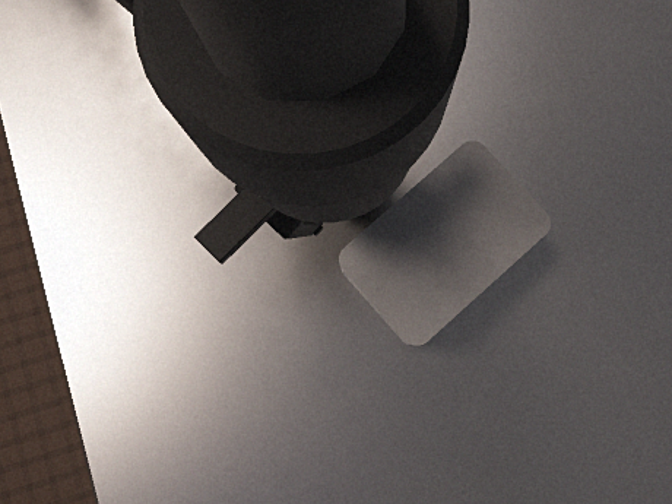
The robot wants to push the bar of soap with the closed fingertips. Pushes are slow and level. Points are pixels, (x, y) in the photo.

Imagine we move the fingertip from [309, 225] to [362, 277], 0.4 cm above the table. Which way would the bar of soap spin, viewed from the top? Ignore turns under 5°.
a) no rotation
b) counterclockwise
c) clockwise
b
